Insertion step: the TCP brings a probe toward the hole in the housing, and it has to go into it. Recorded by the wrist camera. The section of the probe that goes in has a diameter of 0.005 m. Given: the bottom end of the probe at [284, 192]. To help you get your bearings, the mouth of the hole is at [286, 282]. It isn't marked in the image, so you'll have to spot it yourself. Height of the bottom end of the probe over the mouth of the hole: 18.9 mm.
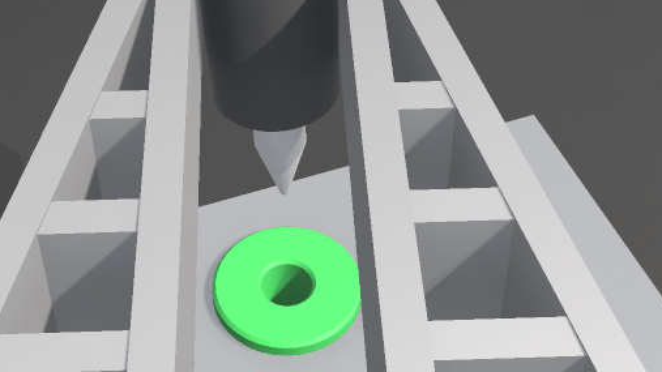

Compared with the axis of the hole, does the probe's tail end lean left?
yes
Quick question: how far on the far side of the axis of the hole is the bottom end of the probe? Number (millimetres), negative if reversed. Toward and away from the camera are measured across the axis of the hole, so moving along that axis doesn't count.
-3
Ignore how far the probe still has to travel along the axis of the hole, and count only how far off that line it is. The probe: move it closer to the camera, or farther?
Farther
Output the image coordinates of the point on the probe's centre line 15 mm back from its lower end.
[275, 85]
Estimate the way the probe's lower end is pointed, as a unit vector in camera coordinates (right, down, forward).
[0.06, 0.76, 0.64]
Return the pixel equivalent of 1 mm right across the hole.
8.9
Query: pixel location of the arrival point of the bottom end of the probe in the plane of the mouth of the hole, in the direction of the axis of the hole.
[287, 307]
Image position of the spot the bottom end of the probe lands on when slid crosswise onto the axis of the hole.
[283, 167]
